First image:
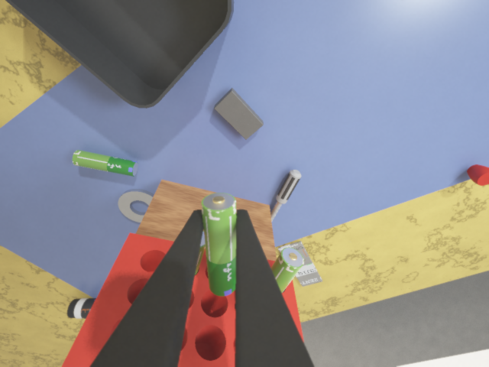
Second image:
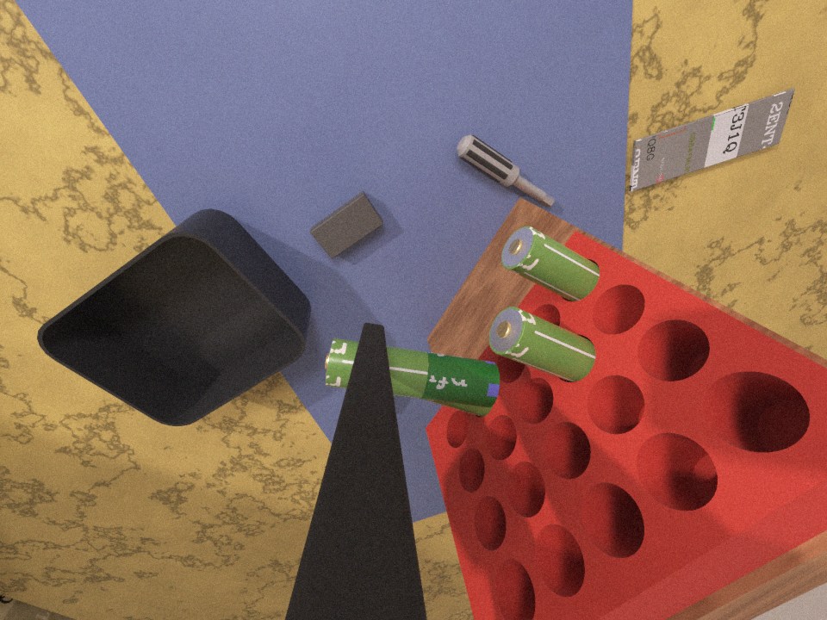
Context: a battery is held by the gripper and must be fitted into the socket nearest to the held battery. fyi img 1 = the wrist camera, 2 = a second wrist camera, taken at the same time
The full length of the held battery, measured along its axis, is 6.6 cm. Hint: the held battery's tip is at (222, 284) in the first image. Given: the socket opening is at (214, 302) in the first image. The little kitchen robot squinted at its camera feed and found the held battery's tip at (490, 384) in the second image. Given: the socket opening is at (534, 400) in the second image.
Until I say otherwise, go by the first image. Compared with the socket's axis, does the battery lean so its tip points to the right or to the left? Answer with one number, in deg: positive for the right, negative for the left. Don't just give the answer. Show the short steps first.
Tip at (222, 284)
50 mm back along its center line: (219, 223)
If it were straight, that would be at (245, 234)
The difference has a component of 28.5 px to the left
At about 1.82 px/mm, that's 28.5 / 1.82 = 15.7 mm
Its tail end leans asin(15.7 / 50) = 18° that way, so its tip points to the right
Answer: 18
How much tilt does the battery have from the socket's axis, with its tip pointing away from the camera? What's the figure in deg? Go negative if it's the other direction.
-2
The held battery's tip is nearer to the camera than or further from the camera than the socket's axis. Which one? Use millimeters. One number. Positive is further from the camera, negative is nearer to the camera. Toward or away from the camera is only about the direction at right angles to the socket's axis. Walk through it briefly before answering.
The first image: tip at (222, 284), socket at (214, 302)
The second image: tip at (490, 384), socket at (534, 400)
Let g be the gap along the axis, d the offset away from the first image's camera, and s the offset to the right in the first image
s ≈ -0.2 mm
In the first image it looks 12.0 mm out along the axis: 0.48 g + 0.88 d = 12.0
In the second image it looks 17.0 mm out along the axis: 0.71 g + 0.43 d - 0.56 s = 17.0
Solving: g = 23.2 mm, d = 1.0 mm
Answer: 1.0
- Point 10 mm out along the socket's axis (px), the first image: (217, 295)
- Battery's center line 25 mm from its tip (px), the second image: (430, 375)
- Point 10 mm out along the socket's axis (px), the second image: (516, 394)
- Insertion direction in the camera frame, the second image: [0.87, 0.34, 0.36]
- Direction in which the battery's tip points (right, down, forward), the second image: [0.98, 0.16, 0.11]
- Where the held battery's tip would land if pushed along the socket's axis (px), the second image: (533, 398)
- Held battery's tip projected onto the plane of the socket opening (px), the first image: (214, 301)
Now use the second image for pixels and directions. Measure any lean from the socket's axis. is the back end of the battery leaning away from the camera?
yes
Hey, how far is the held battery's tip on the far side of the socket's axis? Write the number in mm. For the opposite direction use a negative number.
0.7
